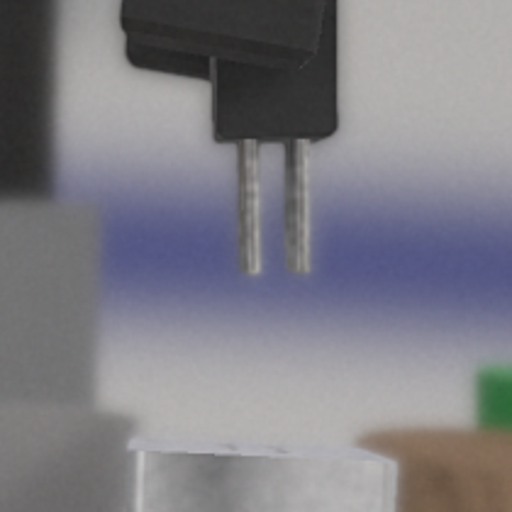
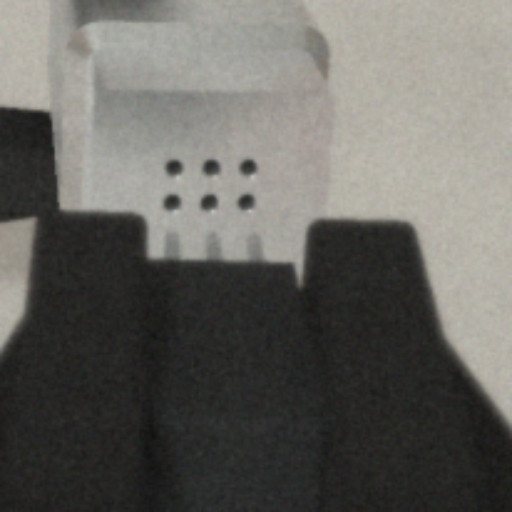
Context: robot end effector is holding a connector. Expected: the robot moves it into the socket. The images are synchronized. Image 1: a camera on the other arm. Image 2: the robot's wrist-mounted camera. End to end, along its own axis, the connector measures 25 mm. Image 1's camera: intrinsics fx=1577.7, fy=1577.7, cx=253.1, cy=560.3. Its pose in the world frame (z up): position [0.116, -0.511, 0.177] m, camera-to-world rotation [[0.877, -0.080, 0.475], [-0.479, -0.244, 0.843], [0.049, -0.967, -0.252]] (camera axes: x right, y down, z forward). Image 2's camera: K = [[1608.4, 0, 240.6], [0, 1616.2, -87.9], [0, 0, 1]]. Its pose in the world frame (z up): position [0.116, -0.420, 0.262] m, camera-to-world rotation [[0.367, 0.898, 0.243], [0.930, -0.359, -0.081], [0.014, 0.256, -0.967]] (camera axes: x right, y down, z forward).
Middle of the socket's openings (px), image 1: [253, 447]
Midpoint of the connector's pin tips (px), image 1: [273, 272]
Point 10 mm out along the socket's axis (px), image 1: [262, 262]
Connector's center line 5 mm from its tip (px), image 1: [272, 176]
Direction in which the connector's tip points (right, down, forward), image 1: [0.01, 0.98, 0.21]
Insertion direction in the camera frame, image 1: [-0.05, 0.99, 0.12]
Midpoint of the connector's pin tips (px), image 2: [211, 259]
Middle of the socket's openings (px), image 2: [211, 186]
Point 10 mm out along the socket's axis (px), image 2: [232, 256]
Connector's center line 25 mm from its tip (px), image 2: [234, 479]
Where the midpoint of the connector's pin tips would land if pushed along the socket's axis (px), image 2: [193, 193]
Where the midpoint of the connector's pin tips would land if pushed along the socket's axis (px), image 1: [264, 449]
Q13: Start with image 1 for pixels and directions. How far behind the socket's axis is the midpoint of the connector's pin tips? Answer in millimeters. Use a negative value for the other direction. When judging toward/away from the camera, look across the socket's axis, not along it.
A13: -1.1
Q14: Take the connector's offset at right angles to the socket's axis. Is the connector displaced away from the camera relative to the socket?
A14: No
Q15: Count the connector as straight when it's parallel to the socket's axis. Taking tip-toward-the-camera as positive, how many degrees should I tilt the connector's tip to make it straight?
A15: 6 degrees
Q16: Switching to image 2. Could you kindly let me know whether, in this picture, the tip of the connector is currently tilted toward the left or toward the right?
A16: The tip is tilted toward the right.
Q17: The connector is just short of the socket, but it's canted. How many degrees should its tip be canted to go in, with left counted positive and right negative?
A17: +4°
